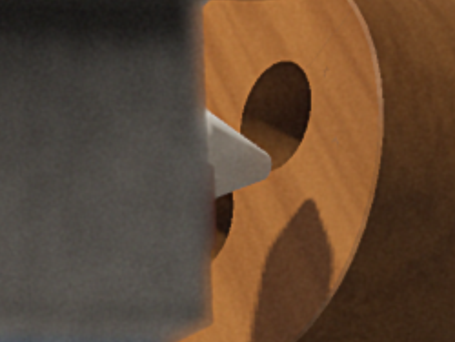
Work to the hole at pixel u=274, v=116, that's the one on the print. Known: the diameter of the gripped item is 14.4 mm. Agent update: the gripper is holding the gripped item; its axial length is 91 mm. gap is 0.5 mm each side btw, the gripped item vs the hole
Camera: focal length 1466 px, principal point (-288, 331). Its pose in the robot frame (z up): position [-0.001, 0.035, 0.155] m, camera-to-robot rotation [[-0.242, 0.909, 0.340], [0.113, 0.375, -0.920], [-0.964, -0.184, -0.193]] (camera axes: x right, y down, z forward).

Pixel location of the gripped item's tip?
(262, 166)
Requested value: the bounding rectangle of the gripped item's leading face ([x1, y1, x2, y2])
[253, 153, 271, 180]
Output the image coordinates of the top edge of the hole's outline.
(287, 60)
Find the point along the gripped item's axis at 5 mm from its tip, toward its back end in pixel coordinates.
(229, 162)
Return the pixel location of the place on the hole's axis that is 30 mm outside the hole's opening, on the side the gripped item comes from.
(79, 83)
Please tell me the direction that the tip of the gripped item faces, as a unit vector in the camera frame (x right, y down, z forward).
[0.95, 0.07, 0.30]
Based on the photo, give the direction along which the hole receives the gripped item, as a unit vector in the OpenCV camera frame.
[0.96, 0.11, 0.26]
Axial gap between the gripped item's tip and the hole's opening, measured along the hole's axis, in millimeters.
8 mm
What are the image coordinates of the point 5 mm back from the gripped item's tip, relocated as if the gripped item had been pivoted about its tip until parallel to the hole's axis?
(228, 161)
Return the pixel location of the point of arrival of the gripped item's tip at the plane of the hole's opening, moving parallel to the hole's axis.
(316, 175)
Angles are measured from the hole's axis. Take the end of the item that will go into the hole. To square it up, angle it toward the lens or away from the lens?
Toward the lens
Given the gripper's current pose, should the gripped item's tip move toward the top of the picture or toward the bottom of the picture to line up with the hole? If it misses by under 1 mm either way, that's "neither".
up
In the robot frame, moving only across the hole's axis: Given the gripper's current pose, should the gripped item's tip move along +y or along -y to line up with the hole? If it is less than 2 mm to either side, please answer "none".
-y
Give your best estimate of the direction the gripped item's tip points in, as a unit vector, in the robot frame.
[-0.06, -0.14, -0.99]
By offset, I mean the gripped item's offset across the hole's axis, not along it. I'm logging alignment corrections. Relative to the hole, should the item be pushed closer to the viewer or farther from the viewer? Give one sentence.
It should be pushed farther from the viewer.
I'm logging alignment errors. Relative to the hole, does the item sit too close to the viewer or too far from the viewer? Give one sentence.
It sits too close to the viewer.
